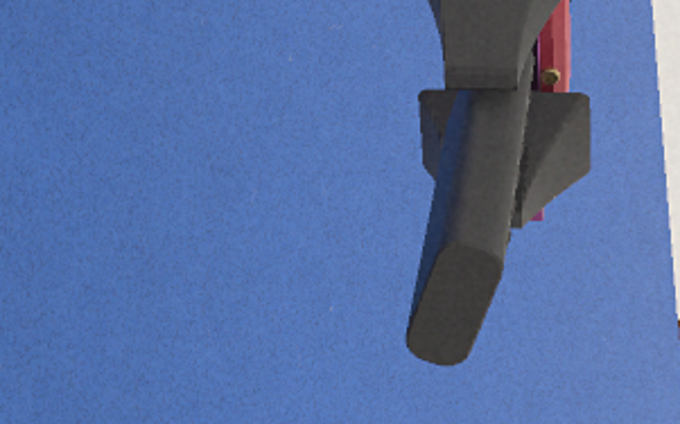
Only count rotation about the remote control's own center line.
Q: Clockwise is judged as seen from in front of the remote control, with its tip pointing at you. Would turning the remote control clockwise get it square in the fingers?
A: No

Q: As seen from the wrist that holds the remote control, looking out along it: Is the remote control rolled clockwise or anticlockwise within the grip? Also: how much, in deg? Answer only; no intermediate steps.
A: 20 deg anticlockwise

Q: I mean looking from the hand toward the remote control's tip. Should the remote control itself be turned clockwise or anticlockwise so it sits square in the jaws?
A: Clockwise
